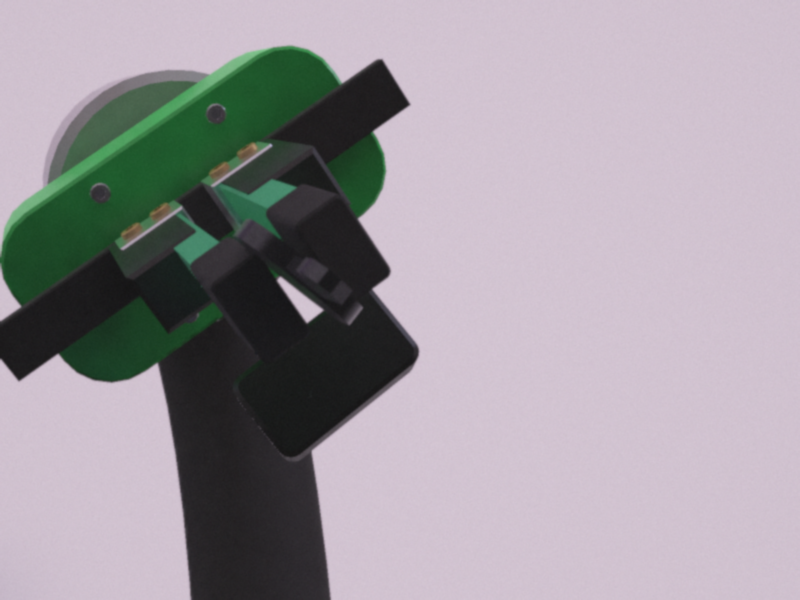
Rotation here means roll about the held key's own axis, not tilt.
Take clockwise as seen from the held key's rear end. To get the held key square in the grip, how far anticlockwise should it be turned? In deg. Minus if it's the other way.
16
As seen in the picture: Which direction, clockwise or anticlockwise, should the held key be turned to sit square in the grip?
Clockwise
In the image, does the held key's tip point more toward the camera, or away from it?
Toward
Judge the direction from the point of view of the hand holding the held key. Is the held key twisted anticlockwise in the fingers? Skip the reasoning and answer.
No
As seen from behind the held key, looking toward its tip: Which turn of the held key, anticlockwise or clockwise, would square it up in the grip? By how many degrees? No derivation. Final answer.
Anticlockwise, 16 deg
